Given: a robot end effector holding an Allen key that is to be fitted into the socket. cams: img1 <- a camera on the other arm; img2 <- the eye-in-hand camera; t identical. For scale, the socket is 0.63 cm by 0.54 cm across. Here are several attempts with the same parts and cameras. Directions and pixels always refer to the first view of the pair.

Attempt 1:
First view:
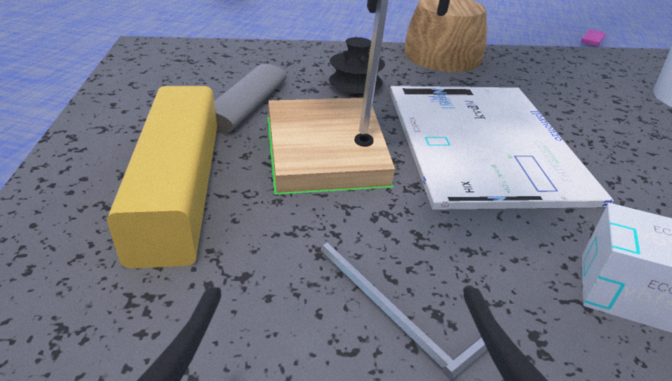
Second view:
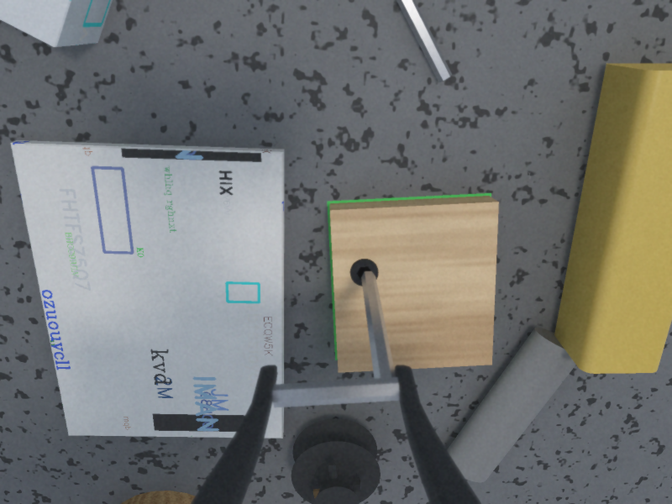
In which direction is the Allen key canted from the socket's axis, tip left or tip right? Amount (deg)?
left, 1°
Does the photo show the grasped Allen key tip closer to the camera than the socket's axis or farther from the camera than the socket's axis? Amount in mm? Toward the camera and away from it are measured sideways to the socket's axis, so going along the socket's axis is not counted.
closer, 1 mm
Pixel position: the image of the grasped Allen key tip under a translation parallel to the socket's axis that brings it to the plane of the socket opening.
(362, 138)

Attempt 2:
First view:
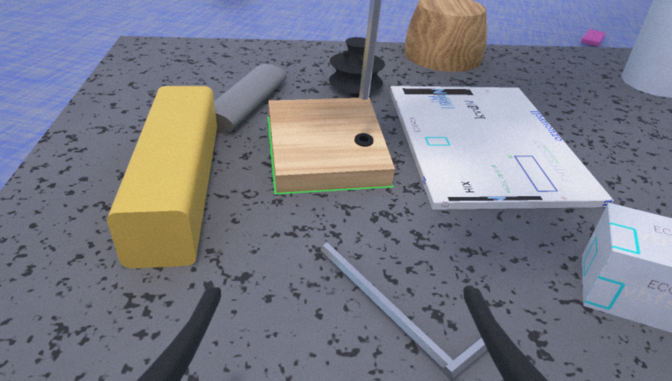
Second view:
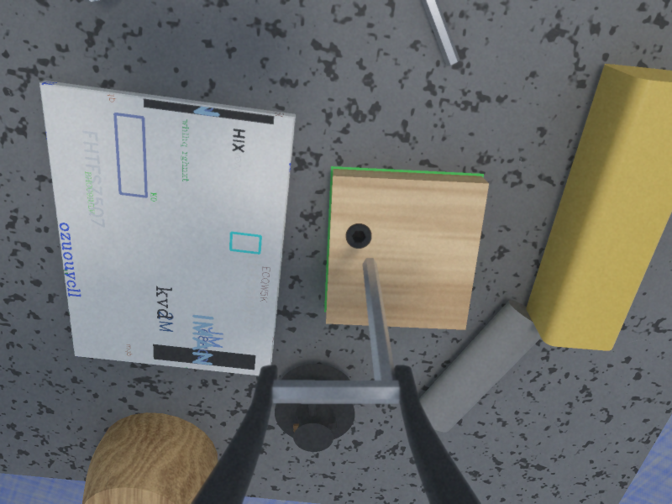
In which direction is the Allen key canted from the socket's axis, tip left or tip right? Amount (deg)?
0°
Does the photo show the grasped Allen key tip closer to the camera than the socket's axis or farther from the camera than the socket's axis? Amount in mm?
closer, 1 mm
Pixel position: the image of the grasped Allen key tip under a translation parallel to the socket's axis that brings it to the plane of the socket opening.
(358, 138)

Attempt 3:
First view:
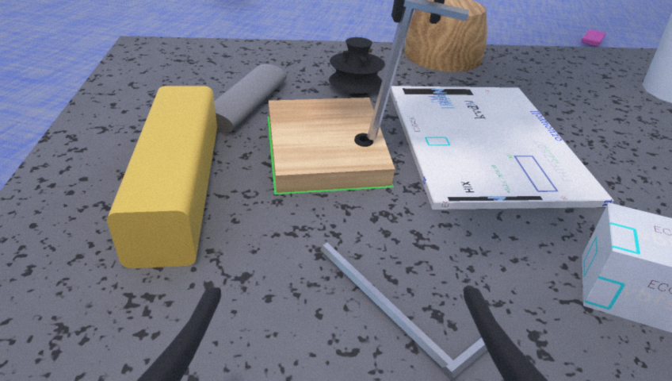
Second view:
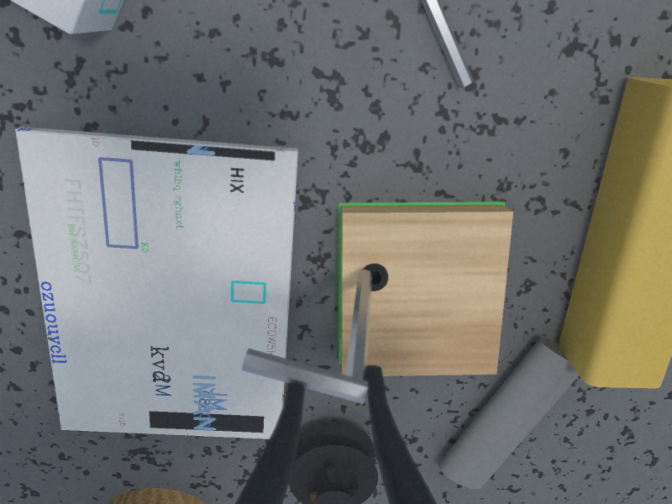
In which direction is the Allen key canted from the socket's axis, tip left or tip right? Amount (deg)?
left, 6°
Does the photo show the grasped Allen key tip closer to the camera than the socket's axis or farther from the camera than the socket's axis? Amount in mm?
closer, 1 mm
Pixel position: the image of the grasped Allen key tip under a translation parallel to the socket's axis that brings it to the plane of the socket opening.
(371, 140)

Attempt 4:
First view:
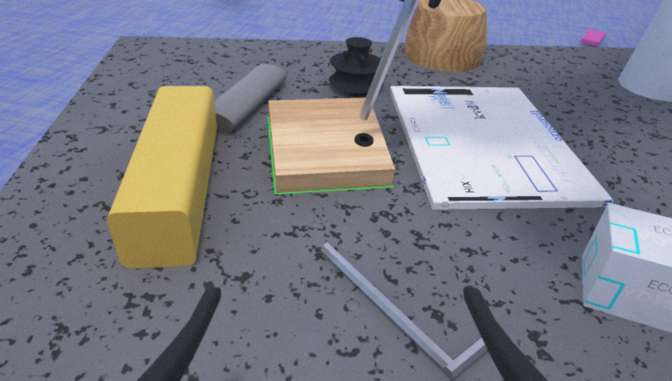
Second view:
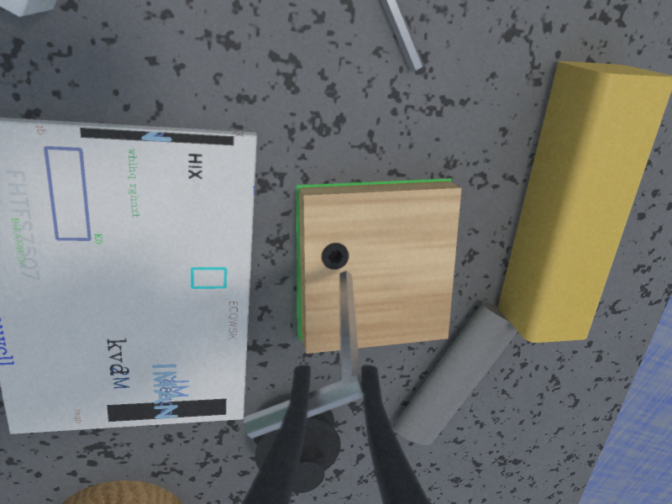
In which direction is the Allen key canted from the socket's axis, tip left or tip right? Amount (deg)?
left, 12°
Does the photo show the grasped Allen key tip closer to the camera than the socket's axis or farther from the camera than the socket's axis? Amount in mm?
farther, 3 mm
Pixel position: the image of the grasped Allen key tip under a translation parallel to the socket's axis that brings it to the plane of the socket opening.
(360, 134)

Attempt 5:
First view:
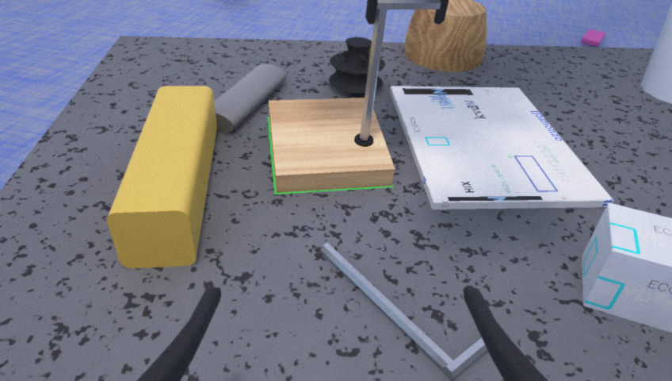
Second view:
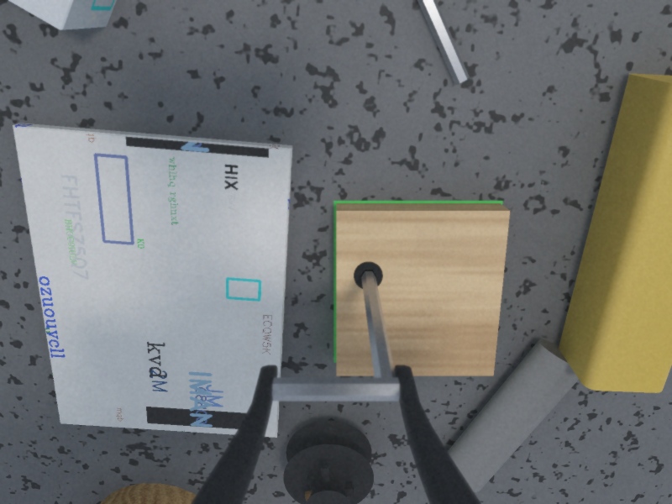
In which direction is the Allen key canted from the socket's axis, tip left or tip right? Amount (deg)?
0°
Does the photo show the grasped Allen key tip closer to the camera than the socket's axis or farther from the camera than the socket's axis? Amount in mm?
0 mm
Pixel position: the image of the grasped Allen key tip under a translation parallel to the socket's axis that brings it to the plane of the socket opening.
(364, 138)
